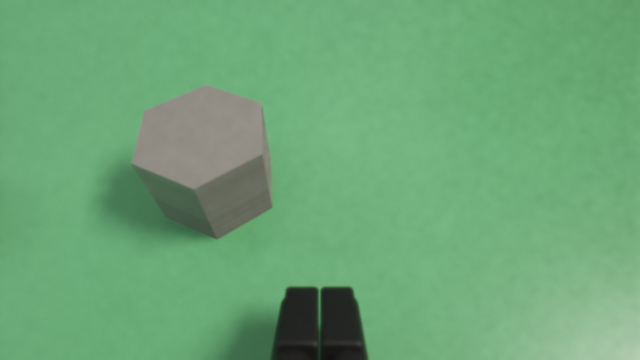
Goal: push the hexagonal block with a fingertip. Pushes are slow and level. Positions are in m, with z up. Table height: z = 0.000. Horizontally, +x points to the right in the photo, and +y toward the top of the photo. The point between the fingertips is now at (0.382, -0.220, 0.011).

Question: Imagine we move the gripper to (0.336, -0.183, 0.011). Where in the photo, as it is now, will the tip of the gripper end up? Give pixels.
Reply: (173, 200)

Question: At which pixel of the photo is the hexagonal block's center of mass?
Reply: (211, 161)

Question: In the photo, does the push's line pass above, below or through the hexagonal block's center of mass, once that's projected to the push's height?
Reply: Below it

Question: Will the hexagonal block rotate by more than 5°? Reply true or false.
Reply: true
